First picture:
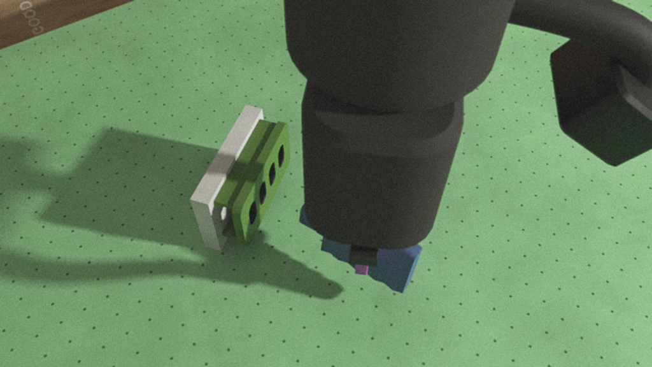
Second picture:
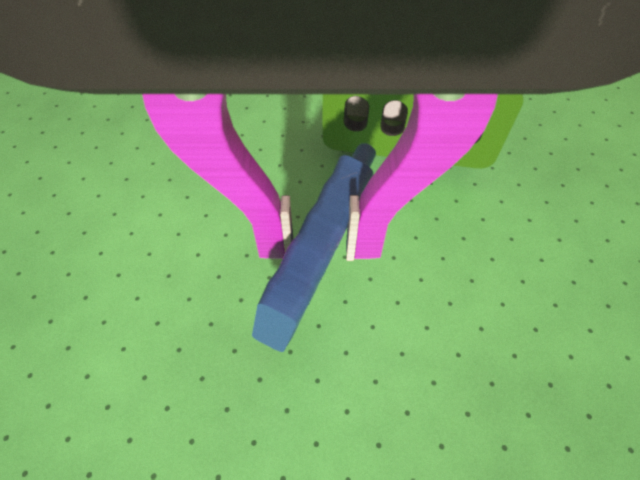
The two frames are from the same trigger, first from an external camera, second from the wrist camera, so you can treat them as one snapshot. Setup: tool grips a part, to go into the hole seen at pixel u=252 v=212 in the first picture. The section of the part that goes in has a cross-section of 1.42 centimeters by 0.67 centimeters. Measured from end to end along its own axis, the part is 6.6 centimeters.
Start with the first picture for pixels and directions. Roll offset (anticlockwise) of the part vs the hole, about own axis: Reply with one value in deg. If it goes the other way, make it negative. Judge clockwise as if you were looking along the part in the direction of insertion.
-12
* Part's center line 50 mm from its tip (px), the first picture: (384, 256)
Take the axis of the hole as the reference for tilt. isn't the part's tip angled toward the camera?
no
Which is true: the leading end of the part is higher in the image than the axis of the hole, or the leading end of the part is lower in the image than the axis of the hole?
Higher
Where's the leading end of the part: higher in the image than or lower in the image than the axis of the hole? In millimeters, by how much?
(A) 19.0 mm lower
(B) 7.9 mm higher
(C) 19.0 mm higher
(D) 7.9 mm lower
B
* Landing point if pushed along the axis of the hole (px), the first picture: (256, 198)
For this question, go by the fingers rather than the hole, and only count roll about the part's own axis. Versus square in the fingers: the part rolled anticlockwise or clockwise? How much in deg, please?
Clockwise, 12°
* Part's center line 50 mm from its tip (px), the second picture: (298, 280)
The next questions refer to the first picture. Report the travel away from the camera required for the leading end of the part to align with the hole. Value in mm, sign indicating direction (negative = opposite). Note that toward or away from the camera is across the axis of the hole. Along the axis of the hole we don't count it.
1.7
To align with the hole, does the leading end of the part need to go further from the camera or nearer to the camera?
Further
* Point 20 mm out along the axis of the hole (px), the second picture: (348, 152)
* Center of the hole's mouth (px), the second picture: (356, 114)
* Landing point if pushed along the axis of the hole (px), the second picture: (373, 104)
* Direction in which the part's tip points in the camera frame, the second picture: [0.41, -0.76, 0.50]
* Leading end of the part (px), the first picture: (302, 212)
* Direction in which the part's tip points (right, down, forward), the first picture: [-0.85, -0.43, 0.30]
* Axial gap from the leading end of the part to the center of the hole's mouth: 27.1 mm
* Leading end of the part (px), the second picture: (363, 157)
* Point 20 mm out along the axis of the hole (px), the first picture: (287, 222)
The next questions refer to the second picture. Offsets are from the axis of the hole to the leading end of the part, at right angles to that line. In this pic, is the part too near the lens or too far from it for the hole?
Too near
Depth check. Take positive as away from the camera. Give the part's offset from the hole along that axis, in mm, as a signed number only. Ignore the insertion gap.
-5.9
